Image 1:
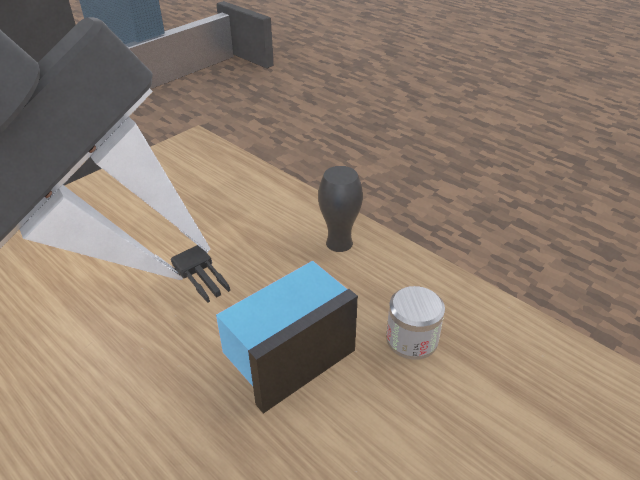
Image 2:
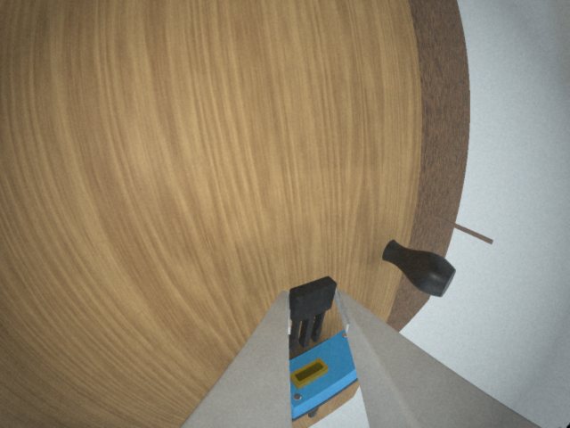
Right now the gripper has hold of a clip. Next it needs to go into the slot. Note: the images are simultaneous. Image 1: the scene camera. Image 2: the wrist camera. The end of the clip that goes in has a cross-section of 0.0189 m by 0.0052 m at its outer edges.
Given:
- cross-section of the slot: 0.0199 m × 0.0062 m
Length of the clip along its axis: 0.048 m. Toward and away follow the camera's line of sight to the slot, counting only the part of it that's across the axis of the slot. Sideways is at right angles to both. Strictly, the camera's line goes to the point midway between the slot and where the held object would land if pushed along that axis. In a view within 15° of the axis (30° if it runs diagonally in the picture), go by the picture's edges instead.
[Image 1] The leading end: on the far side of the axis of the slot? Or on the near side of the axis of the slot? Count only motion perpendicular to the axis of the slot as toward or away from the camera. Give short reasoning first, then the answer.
Image 1: leading end at [218, 294], slot at [242, 308]
Image 2: leading end at [303, 344], slot at [309, 371]
Let g be the gap along the axis, d the offset away from image 1's camera, and s the offset to the right in image 1
s ≈ -4.4 mm
In image 1 it looks 17.5 mm out along the axis: 0.79 g - 0.61 d = 17.5
In image 2 it looks 15.9 mm out along the axis: 0.45 g + 0.84 d + 0.3 s = 15.9
Solving: g = 26.9 mm, d = 6.1 mm
Answer: Far side

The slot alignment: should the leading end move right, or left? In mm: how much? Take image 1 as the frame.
Right, 4.4 mm

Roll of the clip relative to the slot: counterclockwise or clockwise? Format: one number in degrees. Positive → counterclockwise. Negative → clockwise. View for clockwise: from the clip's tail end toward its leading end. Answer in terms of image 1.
-3

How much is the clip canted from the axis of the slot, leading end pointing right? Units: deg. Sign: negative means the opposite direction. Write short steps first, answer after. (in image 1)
Leading end at [218, 294]
30 mm back along its center line: [197, 268]
If it were straight, that would be at [194, 269]
The difference has a component of 2.8 px right
At about 1.5 px/mm, that's 2.8 / 1.5 = 1.9 mm
Its tail end leans asin(1.9 / 30) = 4° that way, so its leading end points left
Answer: -4

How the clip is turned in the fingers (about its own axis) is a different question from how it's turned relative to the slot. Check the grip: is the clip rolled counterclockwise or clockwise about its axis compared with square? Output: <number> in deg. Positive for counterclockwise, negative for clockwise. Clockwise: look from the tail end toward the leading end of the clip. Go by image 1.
28
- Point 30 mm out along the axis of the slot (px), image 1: [216, 282]
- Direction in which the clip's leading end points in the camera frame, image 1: [0.59, 0.53, -0.61]
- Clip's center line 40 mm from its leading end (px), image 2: [312, 297]
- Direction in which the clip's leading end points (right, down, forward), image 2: [-0.04, 0.93, 0.37]
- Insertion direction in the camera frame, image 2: [0.02, 0.92, 0.39]
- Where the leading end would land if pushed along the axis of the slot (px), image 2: [301, 364]
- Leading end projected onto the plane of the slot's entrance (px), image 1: [241, 318]

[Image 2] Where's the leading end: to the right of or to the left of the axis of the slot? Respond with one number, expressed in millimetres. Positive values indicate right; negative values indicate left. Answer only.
-6.0

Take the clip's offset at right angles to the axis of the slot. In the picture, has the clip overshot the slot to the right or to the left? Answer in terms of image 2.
It has overshot to the left.
